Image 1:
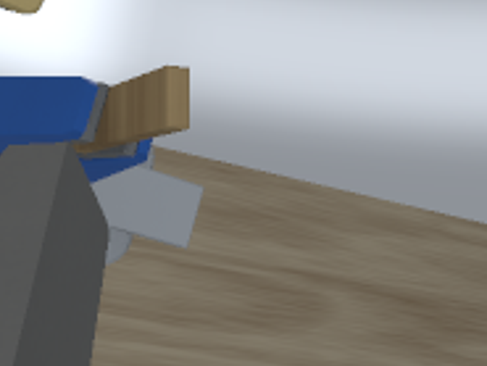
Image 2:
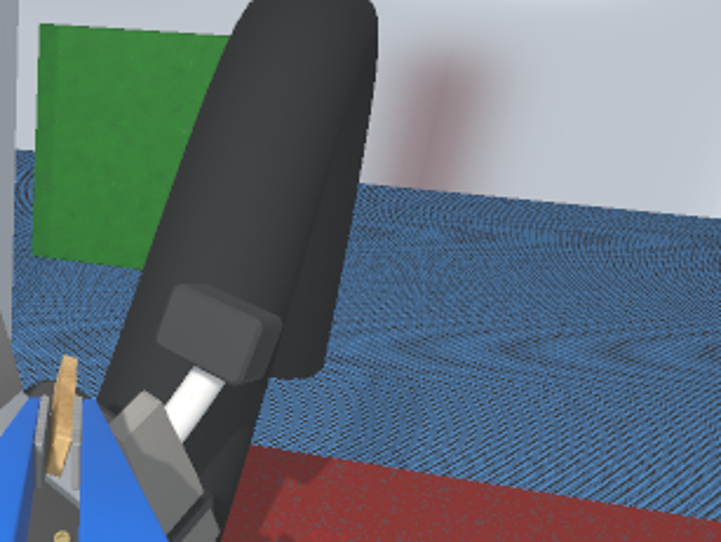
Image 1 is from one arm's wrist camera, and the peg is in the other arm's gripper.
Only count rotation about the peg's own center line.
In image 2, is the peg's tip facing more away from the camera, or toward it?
Away

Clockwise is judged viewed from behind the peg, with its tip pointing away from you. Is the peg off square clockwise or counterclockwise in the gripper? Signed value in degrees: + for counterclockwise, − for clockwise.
-15

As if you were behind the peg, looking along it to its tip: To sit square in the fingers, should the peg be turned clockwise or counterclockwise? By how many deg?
Counterclockwise, 15°

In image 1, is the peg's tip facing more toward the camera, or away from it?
Toward

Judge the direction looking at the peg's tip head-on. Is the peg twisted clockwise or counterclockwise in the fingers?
Counterclockwise
